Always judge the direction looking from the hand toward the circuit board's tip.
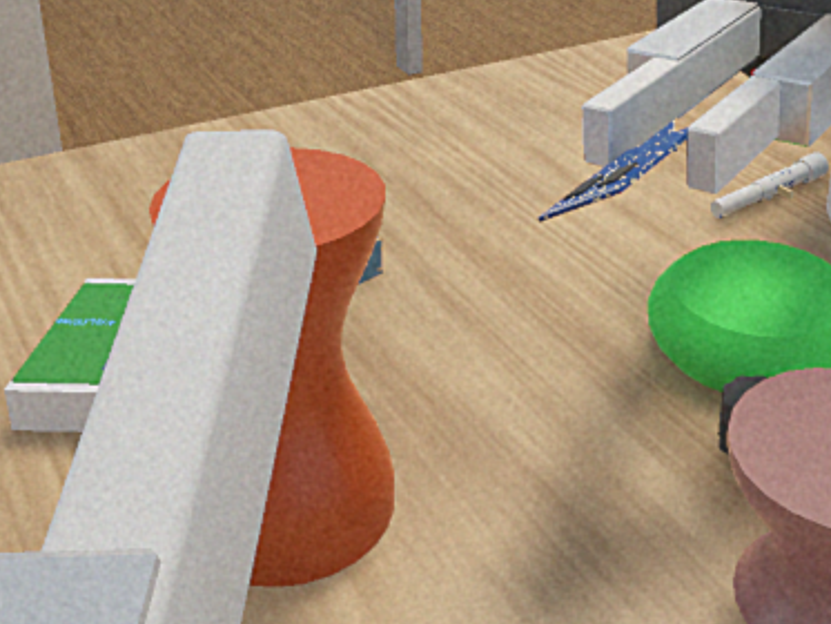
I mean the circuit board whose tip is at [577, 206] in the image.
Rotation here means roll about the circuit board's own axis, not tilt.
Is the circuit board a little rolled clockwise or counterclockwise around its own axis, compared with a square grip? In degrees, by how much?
31° clockwise
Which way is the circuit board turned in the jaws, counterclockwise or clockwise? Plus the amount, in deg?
31° clockwise
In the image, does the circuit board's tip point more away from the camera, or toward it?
Toward
